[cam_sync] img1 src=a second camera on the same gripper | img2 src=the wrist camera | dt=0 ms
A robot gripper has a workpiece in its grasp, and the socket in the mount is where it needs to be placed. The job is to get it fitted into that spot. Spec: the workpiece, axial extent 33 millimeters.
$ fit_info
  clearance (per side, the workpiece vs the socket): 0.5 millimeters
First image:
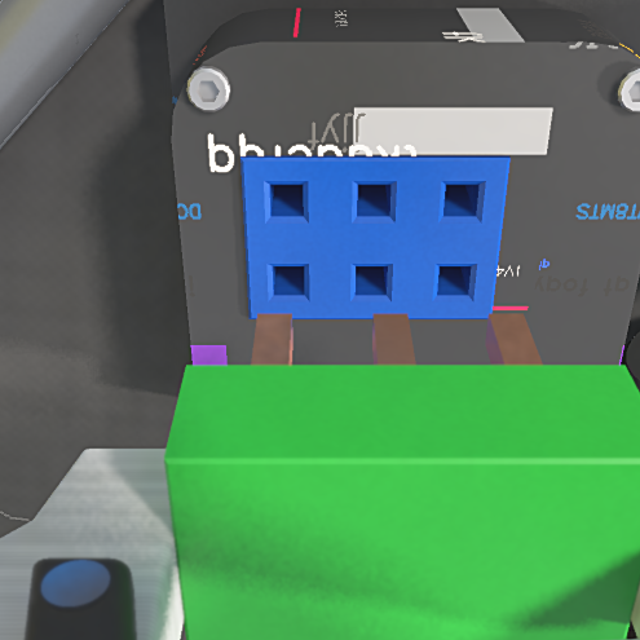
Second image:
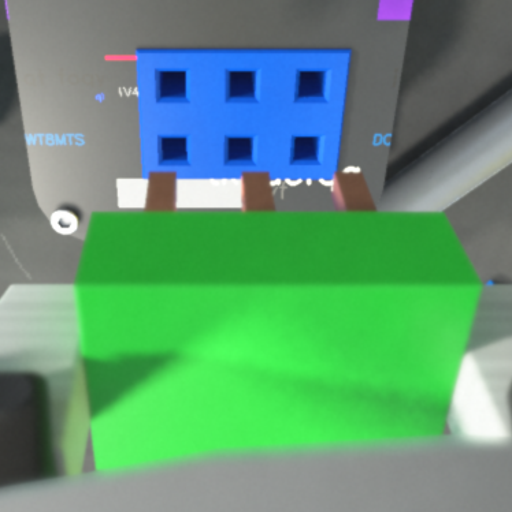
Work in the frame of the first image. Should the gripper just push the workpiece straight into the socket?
Yes. It's lined up and straight, so guide it straight in.
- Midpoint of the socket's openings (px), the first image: (372, 243)
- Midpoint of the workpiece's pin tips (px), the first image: (387, 378)
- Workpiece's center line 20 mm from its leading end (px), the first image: (399, 490)
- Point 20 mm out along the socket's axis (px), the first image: (379, 308)
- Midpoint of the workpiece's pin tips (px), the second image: (253, 223)
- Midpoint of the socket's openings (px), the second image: (241, 118)
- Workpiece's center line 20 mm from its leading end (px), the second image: (262, 312)
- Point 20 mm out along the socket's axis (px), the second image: (247, 169)
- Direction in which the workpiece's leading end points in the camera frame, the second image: [0.00, -0.58, 0.82]
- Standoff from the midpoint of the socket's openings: 36.5 mm
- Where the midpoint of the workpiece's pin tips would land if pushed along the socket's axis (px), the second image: (241, 119)
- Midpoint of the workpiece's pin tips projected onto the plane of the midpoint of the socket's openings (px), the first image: (373, 243)
